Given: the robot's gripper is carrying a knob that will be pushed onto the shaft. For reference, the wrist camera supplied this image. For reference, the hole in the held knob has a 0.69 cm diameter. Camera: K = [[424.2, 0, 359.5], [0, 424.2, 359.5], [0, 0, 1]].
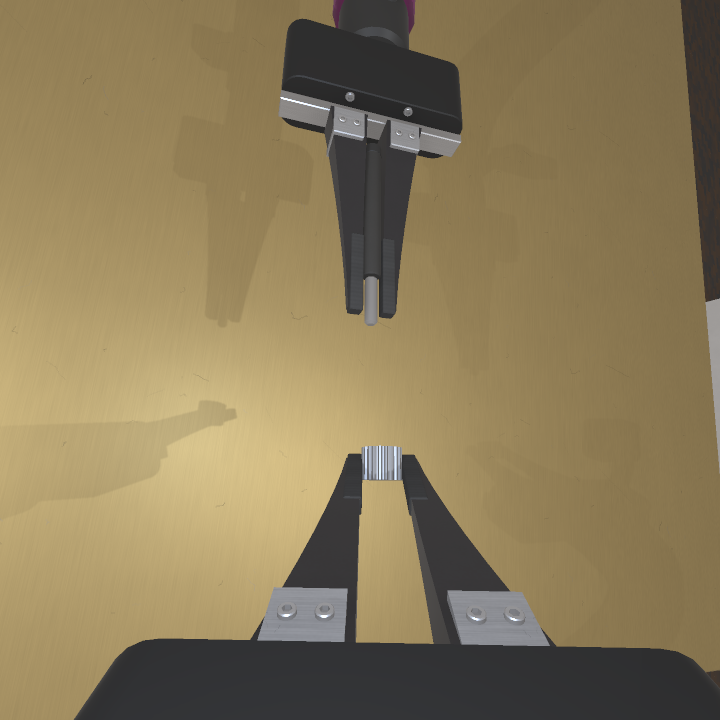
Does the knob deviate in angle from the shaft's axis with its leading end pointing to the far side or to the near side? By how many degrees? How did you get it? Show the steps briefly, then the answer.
If it were straight, the knob would be seen about 85° from end-on
It's seen about 85° from end-on
Its rear end leans 85 - 85 = 0°
Answer: 0°
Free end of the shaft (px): [370, 324]
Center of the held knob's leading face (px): [381, 447]
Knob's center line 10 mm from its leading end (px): [381, 470]
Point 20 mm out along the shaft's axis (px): [370, 363]
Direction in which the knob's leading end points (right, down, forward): [0.02, -0.96, 0.29]
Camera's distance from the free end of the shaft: 21.3 cm
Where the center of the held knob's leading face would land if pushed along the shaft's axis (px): [381, 322]
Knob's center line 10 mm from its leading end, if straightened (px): [381, 470]
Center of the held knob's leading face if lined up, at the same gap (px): [369, 448]
